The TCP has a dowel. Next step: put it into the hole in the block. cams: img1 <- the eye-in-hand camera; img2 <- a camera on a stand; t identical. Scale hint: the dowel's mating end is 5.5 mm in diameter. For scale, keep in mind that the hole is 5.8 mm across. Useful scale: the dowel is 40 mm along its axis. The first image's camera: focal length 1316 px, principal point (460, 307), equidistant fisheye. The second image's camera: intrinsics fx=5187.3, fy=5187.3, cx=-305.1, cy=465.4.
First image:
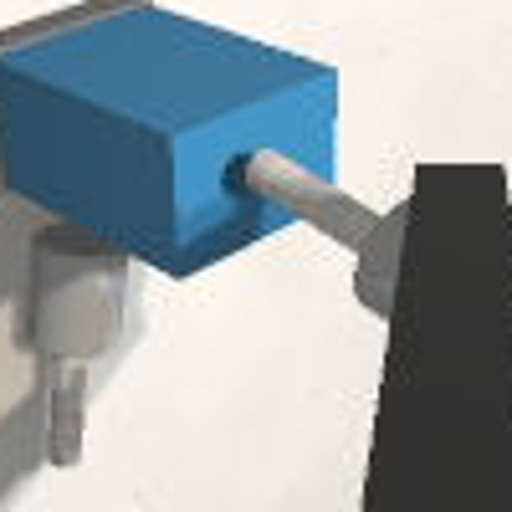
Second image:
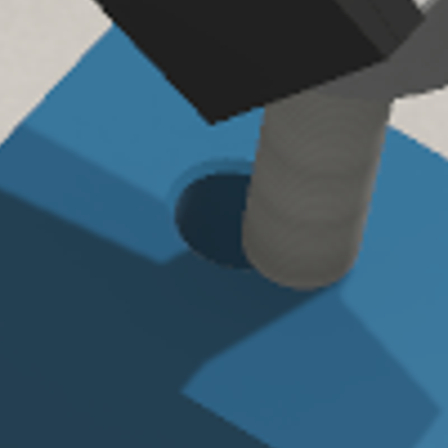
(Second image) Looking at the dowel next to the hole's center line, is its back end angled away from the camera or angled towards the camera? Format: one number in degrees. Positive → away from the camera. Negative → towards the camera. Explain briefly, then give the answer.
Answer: If it were straight, the dowel would be seen about 41° from end-on
It's seen about 33° from end-on
Its back end leans 41 - 33 = 8° towards the camera, so its tip points away from the camera
So: -8
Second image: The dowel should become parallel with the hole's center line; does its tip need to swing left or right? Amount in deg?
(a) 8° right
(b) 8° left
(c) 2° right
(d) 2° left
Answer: d
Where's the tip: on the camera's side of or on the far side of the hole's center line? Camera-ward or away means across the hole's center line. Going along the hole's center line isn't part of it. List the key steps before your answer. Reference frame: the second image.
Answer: The second image: tip at (300, 238), hole at (237, 213)
The first image: tip at (261, 168), hole at (239, 176)
Let g be the gap along the axis, d the offset away from the second image's camera, and s the offset to the right in the second image
s ≈ 3.1 mm
In the second image it looks -0.4 mm out along the axis: 0.66 g + 0.75 d - 0.01 s = -0.4
In the first image it looks 2.1 mm out along the axis: 0.76 g - 0.54 d + 0.36 s = 2.1
Solving: g = 0.6 mm, d = -1.0 mm
So: camera's side
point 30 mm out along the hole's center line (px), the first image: (422, 257)
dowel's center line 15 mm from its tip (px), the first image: (347, 221)
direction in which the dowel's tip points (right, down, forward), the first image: [-0.78, -0.49, 0.40]
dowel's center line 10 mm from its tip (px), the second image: (325, 118)
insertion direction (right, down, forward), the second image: [-0.09, 0.60, 0.79]
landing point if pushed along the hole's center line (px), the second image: (298, 246)
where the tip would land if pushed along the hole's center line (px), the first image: (258, 167)
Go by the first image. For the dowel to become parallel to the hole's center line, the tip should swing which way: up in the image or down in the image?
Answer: down
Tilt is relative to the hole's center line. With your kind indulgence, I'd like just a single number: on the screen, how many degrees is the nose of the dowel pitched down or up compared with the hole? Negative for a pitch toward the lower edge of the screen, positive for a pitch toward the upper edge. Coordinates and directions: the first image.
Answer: +7°
